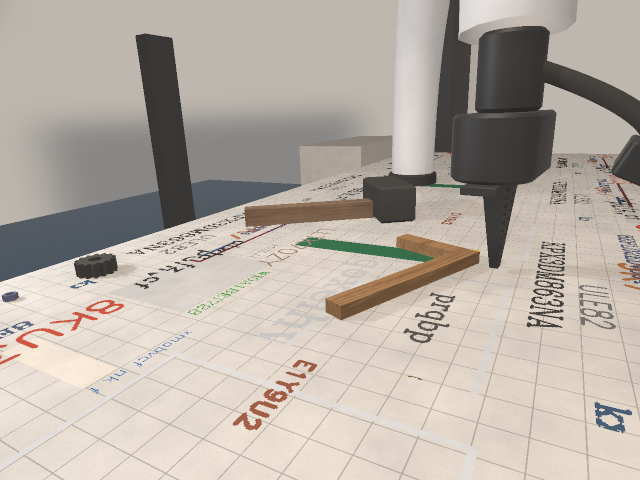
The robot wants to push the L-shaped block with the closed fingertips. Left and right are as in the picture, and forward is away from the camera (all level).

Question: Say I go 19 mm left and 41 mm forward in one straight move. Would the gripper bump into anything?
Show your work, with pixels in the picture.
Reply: Path of the gripper's tip: (494, 266) to (457, 252)
Height above the table: 6 mm to 6 mm
After 19 mm, a finger hits the L-shaped block at (476, 252).
Answer: Yes.
